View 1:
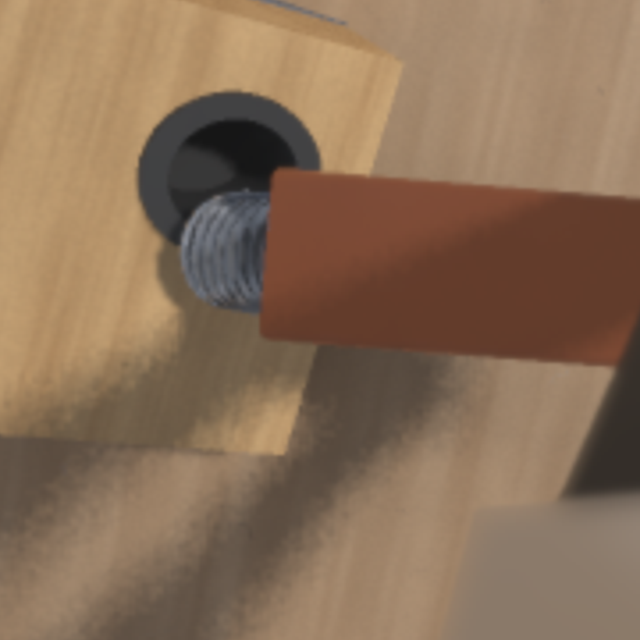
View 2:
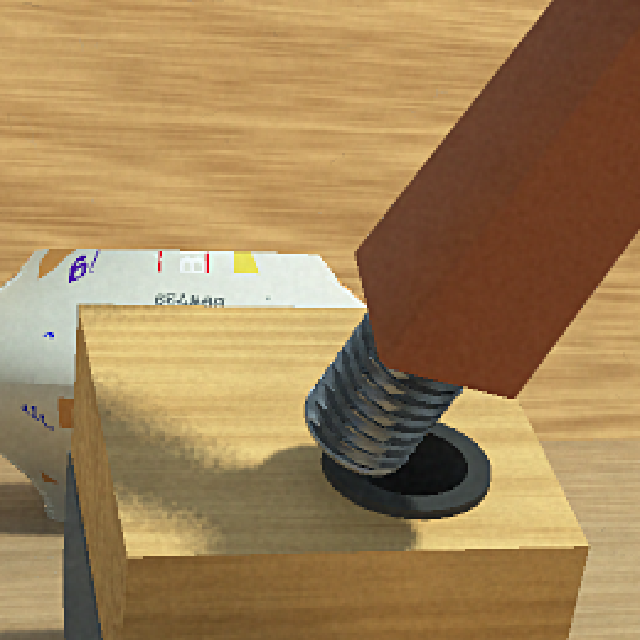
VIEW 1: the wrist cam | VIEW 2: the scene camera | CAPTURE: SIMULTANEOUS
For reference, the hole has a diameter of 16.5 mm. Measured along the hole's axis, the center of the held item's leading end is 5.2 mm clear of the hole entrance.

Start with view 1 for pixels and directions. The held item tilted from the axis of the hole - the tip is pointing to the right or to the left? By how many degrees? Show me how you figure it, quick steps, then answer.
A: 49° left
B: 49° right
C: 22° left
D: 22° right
Tip at [233, 250]
50 mm back along its center line: [501, 272]
If it were straight, that would be at [359, 407]
The difference has a component of 172.2 px to the right
At about 9.35 px/mm, that's 172.2 / 9.35 = 18.4 mm
Its rear end leans asin(18.4 / 50) = 22° that way, so its tip points to the left
Final answer: C

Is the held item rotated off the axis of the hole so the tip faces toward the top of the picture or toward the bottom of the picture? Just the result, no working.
down

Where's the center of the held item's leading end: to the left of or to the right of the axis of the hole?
left

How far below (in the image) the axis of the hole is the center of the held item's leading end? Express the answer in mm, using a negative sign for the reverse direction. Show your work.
Tip at [233, 250], hole at [234, 179]
Gap along the axis ≈ 5.2 mm
Pushed straight in, it lands at [223, 238]
Its miss has a component of 55.5 px toward the bottom of the picture
Scale that way ≈ 7.1 px/mm
Offset = 55.5 / 7.1 = 7.8 mm
Final answer: 7.8

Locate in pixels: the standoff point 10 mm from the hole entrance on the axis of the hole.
[255, 201]

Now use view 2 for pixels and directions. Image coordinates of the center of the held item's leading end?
[354, 431]

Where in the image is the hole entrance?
[407, 460]

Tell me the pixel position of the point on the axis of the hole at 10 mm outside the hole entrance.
[418, 398]

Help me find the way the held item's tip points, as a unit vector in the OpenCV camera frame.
[-0.51, 0.57, 0.65]

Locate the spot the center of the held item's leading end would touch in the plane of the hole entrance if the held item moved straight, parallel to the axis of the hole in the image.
[349, 464]

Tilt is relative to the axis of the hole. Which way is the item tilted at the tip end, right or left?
Left

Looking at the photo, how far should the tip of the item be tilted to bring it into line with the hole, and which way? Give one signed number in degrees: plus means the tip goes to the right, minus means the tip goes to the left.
22°

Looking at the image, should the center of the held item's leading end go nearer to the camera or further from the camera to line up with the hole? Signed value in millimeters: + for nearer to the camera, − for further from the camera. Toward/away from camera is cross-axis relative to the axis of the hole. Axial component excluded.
-3.1
